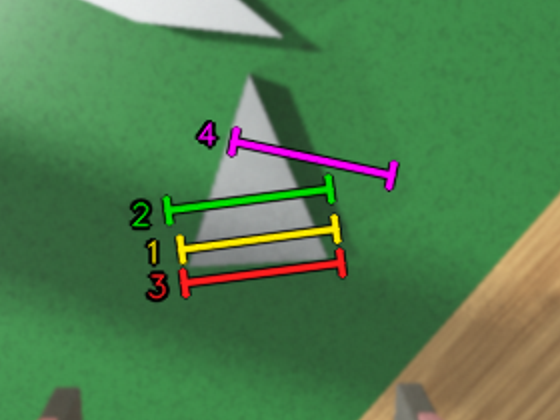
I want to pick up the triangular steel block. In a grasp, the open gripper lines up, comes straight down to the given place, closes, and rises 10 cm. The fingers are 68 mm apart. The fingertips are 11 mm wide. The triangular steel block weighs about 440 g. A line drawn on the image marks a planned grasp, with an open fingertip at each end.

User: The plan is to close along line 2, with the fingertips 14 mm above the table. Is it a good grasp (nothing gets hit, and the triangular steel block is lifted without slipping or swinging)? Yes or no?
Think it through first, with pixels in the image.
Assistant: Open fingertips: (168, 210) and (329, 189)
Way in: clear.
The fingers overlap it by 12 mm from their tips.
Width at the pads: 42 mm
Once gripped, the pads press on it about 20° from head-on.
Weight: about 440 g
Center of mass: (254, 195), 1 mm horizontally from the middle of where it's gripped
The pads can hold that.
Answer: Yes
